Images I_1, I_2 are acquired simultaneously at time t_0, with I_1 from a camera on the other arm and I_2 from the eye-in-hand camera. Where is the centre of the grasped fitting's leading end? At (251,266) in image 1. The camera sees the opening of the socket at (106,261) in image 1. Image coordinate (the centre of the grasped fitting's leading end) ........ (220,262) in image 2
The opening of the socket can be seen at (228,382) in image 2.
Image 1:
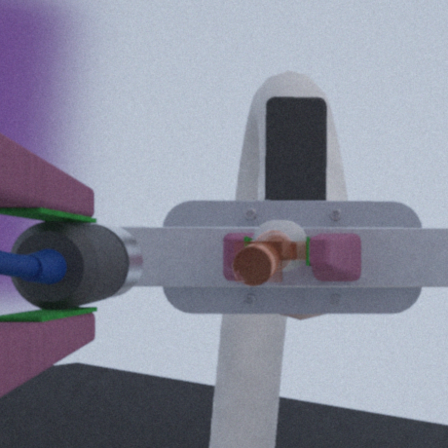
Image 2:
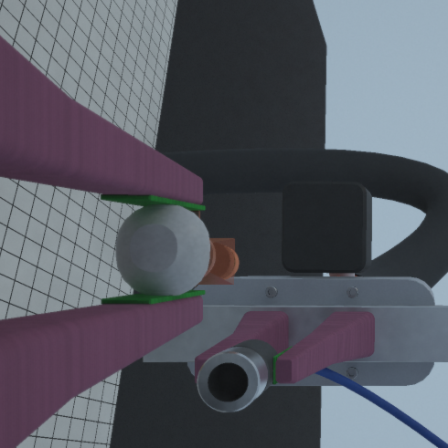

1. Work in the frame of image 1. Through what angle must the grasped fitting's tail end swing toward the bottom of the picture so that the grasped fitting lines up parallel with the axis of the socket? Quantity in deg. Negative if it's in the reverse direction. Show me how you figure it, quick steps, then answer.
Leading end at (251,266)
30 mm back along its center line: (274,250)
If it were straight, that would be at (268,261)
The difference has a component of 10.3 px toward the top of the picture
At about 3.87 px/mm, that's 10.3 / 3.87 = 2.7 mm
Its tail end leans asin(2.7 / 30) = 5° that way, so its leading end points toward the bottom of the picture
Final answer: 5

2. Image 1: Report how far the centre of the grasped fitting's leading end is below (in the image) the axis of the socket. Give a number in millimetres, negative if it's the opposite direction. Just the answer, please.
5.7

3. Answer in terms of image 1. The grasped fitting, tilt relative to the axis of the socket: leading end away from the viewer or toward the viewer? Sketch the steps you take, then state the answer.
Leading end at (251,266)
30 mm back along its center line: (274,250)
If it were straight, that would be at (268,261)
The difference has a component of 7.3 px toward the viewer
At about 3.86 px/mm, that's 7.3 / 3.86 = 1.9 mm
Its tail end leans asin(1.9 / 30) = 4° that way, so its leading end points away from the viewer
Final answer: away

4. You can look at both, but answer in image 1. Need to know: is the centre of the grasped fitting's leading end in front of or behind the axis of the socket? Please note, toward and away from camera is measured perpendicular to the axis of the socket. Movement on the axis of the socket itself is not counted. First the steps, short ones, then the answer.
Image 1: leading end at (251,266), socket at (106,261)
Image 2: leading end at (220,262), socket at (228,382)
Let g be the gap along the axis, d the offset away from image 1's camera, and s the offset downward in image 1
s ≈ 5.7 mm
In image 1 it looks 27.8 mm out along the axis: 0.37 g - 0.93 d + 0.06 s = 27.8
In image 2 it looks -13.4 mm out along the axis: 0.35 g + 0.64 d + 0.69 s = -13.4
Solving: g = 2.6 mm, d = -28.5 mm
Final answer: in front
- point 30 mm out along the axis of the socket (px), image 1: (153,256)
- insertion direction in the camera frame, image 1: [0.00, 0.07, -1.00]
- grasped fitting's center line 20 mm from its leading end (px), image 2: (197,257)
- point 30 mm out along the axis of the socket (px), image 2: (176,416)
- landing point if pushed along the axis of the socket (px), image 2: (224,262)
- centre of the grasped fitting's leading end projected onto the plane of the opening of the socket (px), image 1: (250,267)
